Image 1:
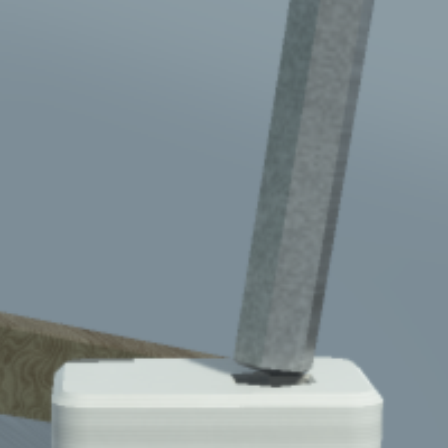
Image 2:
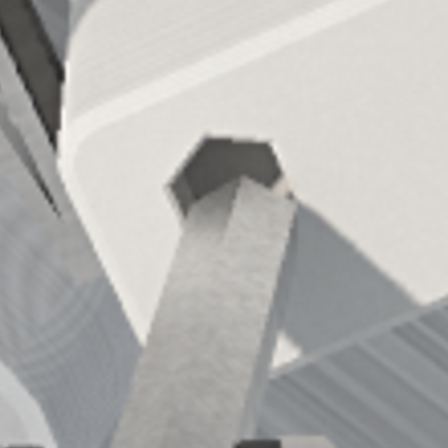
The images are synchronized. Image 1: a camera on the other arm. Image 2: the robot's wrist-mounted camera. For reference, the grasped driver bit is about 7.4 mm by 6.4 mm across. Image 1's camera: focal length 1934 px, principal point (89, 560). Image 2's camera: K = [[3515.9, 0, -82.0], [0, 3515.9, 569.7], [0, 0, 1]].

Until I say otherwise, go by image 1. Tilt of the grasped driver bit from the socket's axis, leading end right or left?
left
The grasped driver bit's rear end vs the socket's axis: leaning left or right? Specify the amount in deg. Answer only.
right, 8 deg
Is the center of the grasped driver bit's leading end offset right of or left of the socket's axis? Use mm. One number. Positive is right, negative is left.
-0.1
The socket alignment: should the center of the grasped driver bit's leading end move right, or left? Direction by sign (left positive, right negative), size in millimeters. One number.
-0.1
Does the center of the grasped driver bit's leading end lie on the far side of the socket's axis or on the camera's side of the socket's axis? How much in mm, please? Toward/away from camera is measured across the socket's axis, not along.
far side, 2.2 mm
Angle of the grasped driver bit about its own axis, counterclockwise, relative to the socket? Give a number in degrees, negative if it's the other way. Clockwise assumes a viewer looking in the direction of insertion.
-22
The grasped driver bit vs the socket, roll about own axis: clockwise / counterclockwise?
clockwise
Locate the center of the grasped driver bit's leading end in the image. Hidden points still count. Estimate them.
(272, 368)
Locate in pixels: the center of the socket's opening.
(272, 378)
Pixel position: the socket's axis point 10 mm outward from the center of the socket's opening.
(274, 267)
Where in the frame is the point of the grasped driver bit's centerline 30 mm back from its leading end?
(327, 29)
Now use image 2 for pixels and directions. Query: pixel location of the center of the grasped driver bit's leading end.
(245, 229)
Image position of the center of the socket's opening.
(232, 194)
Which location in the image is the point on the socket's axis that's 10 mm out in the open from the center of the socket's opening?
(235, 247)
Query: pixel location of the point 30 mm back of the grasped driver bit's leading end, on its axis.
(185, 435)
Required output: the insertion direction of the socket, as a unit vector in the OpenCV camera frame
[0.06, -0.41, 0.91]
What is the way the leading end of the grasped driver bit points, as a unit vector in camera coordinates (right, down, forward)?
[0.19, -0.45, 0.87]
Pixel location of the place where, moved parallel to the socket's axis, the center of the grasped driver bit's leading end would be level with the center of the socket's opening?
(245, 226)
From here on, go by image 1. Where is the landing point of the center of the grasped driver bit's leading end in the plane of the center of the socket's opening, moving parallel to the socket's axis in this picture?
(271, 374)
